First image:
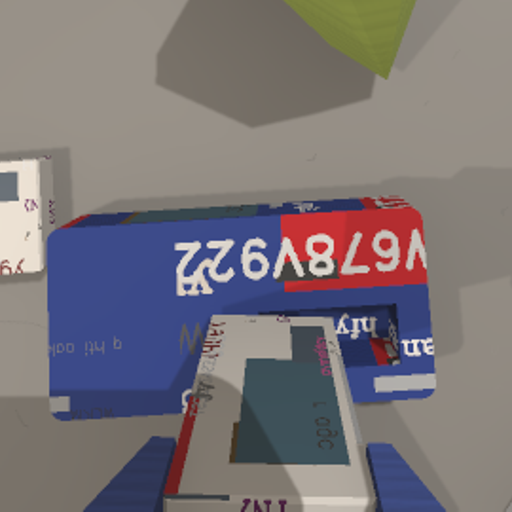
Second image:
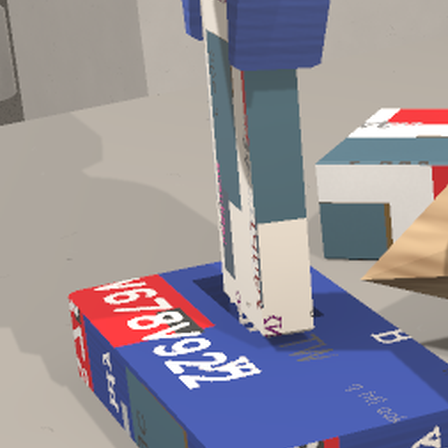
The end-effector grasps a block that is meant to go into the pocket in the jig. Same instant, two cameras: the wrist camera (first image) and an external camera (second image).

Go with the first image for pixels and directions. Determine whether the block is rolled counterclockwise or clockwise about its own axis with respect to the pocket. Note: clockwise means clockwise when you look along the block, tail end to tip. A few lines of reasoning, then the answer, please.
Across its tip, its midline runs from (214, 332) to (328, 335)
Matched to the pocket, that would run from (214, 337) to (328, 329)
So it's rolled about 5° clockwise
So: Clockwise

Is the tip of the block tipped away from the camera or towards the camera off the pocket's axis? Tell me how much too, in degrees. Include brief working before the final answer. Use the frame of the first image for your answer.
If it were straight, the block would be seen about 23° from end-on
It's seen about 25° from end-on
Its tail end leans 25 - 23 = 2° away from the camera, so its tip points towards the camera
So: Towards, 2°

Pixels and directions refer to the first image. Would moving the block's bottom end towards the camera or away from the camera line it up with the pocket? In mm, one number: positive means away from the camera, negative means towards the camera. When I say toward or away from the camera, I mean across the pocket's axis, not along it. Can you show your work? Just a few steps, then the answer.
The first image: tip at (271, 333), pocket at (329, 338)
The second image: tip at (267, 311), pocket at (256, 297)
Let g be the gap along the axis, d the offset away from the first image's camera, and s the offset to the right in the first image
s ≈ -13.4 mm
In the first image it looks -3.0 mm out along the axis: 0.4 g + 0.91 d + 0.11 s = -3.0
In the second image it looks -2.7 mm out along the axis: 0.95 g + 0.1 d + 0.31 s = -2.7
Solving: g = 1.8 mm, d = -2.5 mm
So: 2.5

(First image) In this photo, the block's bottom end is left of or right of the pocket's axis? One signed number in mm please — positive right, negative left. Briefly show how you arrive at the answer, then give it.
Tip at (271, 333), pocket at (329, 338)
Gap along the axis ≈ 1.8 mm
Pushed straight in, it lands at (272, 330)
Its miss has a component of 56.8 px left
Scale that way ≈ 4.24 px/mm
Offset = 56.8 / 4.24 = 13.4 mm
So: -13.4
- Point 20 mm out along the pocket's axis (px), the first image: (337, 383)
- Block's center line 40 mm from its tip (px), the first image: (270, 455)
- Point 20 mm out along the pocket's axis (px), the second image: (244, 190)
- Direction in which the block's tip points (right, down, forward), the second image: [0.04, 0.95, 0.30]
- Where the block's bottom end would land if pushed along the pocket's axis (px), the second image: (268, 321)

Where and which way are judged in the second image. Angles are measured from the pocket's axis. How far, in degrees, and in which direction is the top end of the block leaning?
2° to the right

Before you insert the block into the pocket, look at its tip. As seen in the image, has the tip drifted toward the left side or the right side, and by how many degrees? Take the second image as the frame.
The left side, 2 degrees
